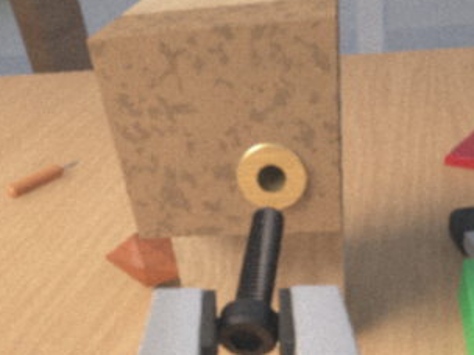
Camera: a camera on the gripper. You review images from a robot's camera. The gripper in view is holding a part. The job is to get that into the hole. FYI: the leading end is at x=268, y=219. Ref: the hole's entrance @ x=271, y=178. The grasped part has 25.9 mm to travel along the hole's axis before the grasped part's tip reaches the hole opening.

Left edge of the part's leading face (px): x=252, y=215
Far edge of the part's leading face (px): x=265, y=231
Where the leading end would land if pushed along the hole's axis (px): x=278, y=173
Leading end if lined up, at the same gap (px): x=261, y=224

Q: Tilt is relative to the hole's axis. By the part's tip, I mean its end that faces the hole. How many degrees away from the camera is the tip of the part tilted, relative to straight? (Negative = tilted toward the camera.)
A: -10°

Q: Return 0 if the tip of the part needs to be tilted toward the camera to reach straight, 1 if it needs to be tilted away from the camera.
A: 1

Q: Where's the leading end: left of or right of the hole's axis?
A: Right

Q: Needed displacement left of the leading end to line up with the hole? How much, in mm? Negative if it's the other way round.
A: 1

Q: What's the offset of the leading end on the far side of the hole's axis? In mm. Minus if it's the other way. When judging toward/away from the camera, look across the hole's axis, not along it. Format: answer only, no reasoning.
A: -2
